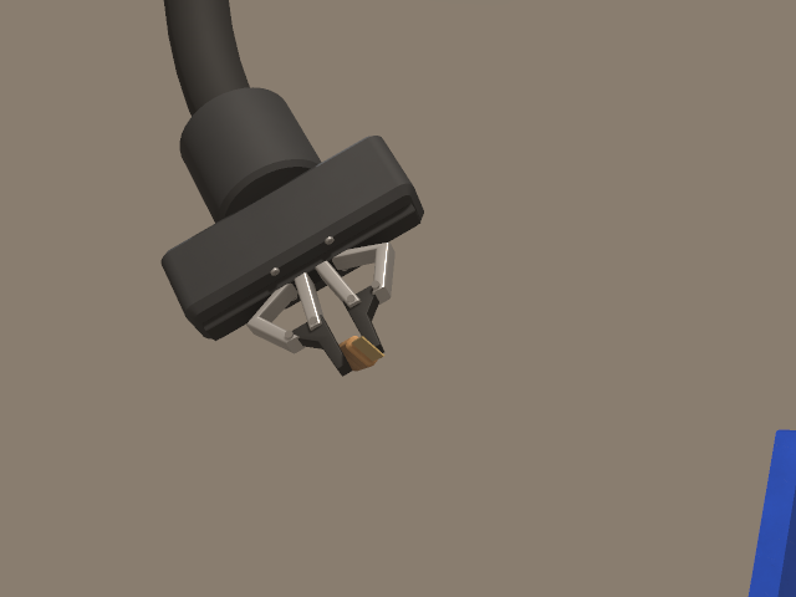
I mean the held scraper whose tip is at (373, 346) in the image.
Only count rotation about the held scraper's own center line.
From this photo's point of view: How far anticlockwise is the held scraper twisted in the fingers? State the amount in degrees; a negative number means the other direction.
19
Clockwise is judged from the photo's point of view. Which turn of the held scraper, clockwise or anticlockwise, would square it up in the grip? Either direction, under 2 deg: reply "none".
Clockwise
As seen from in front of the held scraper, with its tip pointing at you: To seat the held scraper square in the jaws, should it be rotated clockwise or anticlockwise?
Clockwise
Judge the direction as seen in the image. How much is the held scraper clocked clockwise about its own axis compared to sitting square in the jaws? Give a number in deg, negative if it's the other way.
-19
